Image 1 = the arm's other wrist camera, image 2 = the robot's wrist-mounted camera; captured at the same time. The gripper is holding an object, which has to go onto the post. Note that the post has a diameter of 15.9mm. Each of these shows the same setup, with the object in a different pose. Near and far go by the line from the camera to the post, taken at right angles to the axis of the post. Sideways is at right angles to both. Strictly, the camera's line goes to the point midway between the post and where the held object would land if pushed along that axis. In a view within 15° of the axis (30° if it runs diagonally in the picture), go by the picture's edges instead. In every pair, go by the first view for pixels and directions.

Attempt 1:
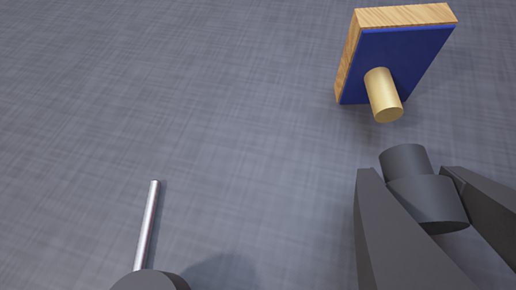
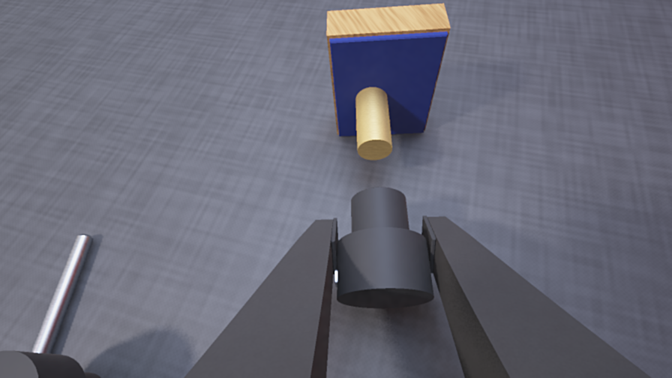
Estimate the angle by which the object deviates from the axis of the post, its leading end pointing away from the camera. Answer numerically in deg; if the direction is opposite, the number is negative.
0.0

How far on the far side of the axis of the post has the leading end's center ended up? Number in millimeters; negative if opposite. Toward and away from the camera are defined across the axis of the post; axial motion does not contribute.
0.0

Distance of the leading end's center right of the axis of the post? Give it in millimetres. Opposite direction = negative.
0.0

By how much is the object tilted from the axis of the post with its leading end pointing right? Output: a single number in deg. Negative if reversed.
0.0

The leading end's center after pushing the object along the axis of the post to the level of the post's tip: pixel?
(388, 115)

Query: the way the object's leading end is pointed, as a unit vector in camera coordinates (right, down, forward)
[0.01, -0.87, 0.50]

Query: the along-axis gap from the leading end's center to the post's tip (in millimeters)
26.2

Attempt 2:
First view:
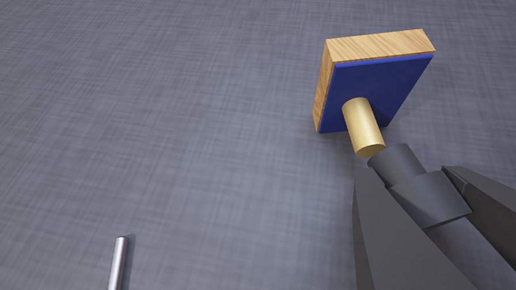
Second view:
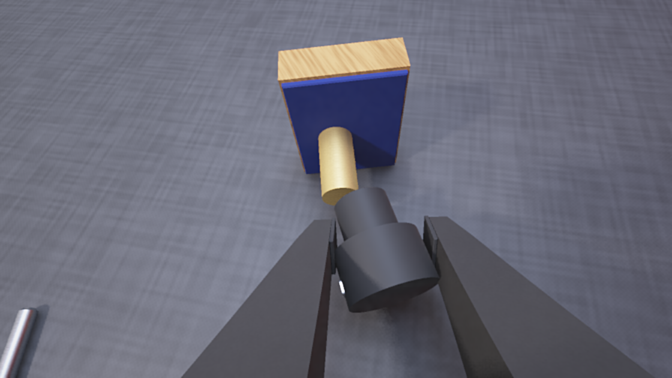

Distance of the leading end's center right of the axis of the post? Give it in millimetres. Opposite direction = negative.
7.2

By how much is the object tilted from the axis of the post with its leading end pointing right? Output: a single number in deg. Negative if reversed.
-10.4

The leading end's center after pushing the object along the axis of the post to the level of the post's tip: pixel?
(384, 149)

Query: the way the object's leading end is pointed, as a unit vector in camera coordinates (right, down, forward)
[-0.27, -0.82, 0.50]

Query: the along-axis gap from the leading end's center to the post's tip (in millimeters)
3.2

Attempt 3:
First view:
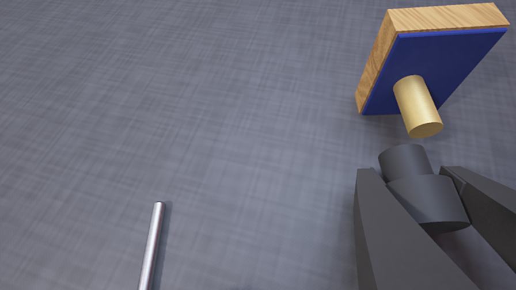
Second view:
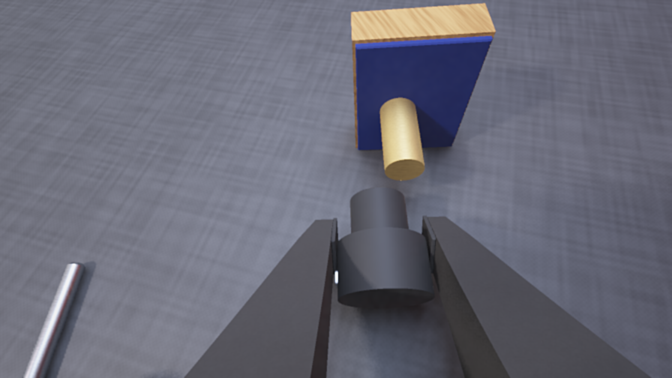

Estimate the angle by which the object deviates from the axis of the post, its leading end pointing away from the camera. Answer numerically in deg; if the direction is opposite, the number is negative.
-0.6

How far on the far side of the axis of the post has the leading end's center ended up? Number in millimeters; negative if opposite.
2.7

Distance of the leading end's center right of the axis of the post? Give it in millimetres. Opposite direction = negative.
-14.7

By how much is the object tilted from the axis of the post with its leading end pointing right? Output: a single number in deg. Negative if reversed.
-0.8

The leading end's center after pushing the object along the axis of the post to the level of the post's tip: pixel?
(396, 141)

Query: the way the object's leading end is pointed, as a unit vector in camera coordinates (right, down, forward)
[-0.01, -0.87, 0.50]

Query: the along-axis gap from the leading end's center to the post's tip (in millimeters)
8.1

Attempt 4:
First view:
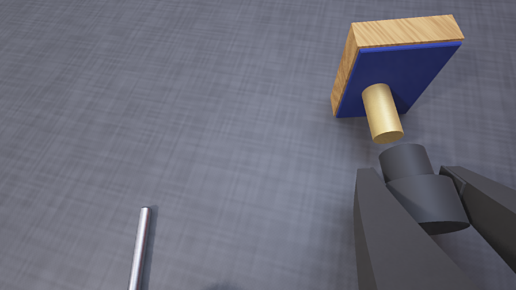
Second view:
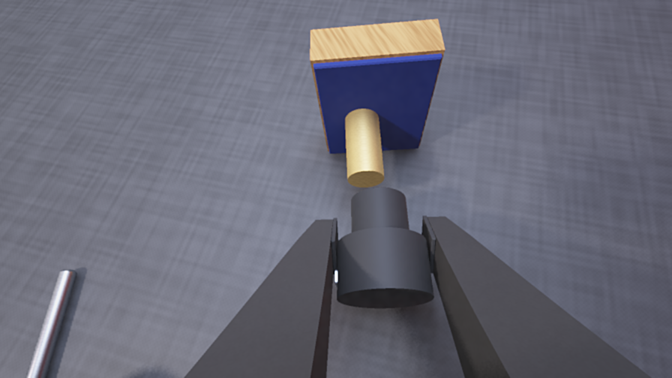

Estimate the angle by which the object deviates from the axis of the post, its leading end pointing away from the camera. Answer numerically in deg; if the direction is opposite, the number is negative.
4.1

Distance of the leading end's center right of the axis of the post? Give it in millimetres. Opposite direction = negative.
3.9

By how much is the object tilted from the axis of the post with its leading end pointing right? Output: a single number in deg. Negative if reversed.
-0.8

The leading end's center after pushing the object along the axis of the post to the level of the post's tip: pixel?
(396, 137)

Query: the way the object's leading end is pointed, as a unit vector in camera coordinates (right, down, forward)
[0.01, -0.87, 0.50]

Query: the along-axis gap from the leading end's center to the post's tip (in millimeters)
10.1

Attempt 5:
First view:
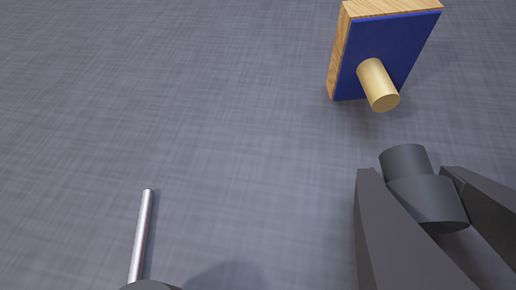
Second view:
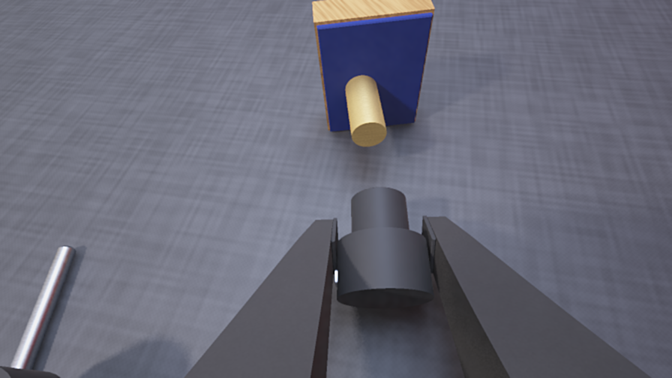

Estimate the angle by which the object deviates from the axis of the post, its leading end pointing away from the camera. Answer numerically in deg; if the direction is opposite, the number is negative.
-0.8

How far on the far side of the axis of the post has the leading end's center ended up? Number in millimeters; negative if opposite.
6.2

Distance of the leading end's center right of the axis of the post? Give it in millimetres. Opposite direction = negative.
-4.0

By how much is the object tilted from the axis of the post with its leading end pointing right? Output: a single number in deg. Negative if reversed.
6.1

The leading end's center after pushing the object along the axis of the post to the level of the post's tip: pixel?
(381, 111)

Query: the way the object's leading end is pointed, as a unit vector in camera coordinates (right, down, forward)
[0.01, -0.87, 0.50]

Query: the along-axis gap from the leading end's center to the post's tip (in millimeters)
30.6

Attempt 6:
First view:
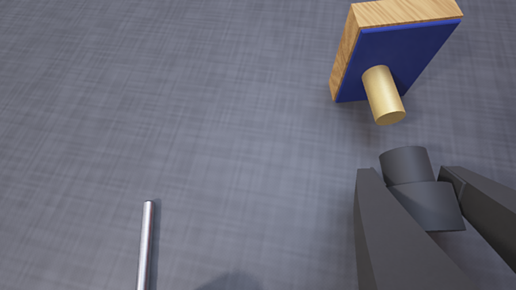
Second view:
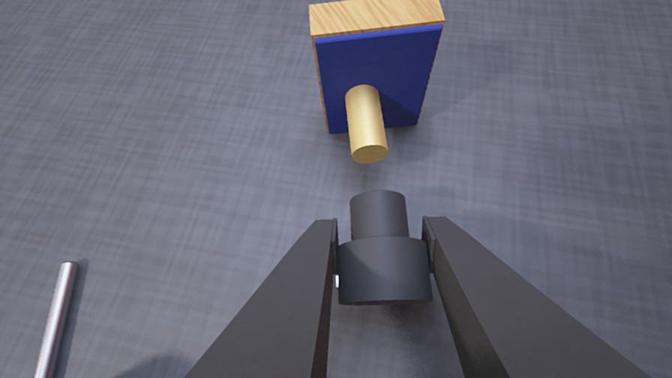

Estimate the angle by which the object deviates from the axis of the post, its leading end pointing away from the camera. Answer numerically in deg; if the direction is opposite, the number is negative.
-0.7

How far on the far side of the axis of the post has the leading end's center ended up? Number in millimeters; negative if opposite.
1.7

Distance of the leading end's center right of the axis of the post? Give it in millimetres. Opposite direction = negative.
-0.3

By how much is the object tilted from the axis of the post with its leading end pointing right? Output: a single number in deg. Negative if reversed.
3.9

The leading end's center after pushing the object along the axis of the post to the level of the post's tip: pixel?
(390, 119)

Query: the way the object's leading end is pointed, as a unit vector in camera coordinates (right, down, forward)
[-0.03, -0.93, 0.38]

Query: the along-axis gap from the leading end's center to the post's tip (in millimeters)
21.1
